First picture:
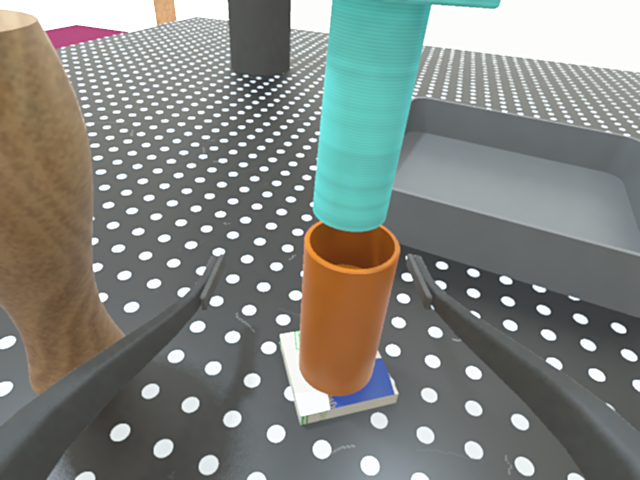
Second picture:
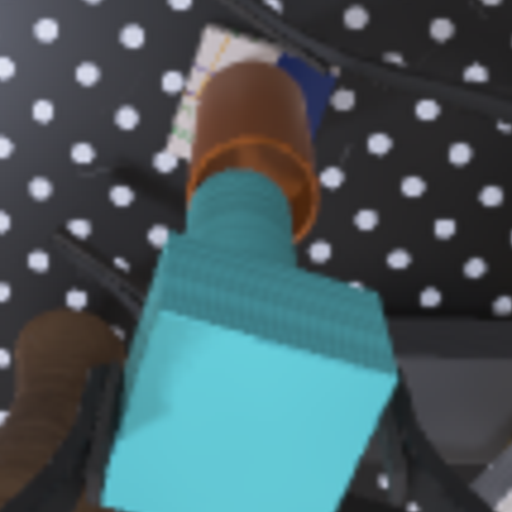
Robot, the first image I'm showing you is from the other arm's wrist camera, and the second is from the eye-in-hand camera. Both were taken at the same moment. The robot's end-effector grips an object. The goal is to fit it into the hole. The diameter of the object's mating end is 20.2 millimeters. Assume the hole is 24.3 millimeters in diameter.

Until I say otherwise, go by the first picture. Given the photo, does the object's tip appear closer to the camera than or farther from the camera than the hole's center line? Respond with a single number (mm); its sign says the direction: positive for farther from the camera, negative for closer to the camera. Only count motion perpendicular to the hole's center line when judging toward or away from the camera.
+2
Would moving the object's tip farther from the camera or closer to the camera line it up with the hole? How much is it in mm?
closer, 2 mm
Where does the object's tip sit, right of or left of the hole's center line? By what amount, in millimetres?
left, 2 mm
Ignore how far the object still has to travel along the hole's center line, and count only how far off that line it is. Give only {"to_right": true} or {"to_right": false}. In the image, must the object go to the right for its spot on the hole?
{"to_right": true}
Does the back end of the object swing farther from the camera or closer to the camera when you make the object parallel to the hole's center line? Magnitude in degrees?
closer, 0.6°
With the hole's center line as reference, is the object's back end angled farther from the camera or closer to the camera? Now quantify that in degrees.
farther, 0.6°
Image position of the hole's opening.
(352, 241)
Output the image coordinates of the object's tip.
(349, 210)
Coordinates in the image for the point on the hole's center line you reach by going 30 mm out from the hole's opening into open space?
(365, 141)
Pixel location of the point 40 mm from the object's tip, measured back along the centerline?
(373, 54)
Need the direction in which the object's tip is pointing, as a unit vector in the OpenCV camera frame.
[-0.09, 0.81, 0.58]
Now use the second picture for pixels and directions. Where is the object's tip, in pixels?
(238, 217)
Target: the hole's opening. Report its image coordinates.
(253, 199)
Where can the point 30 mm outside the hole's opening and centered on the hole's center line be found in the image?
(254, 267)
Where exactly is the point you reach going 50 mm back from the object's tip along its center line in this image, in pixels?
(240, 346)
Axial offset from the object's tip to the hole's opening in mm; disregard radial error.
9 mm
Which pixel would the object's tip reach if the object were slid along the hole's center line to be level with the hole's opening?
(239, 199)
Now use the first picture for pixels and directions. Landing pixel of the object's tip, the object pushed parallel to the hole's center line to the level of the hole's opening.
(346, 236)
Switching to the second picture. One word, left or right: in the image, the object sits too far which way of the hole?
left
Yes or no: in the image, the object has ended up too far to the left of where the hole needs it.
Yes
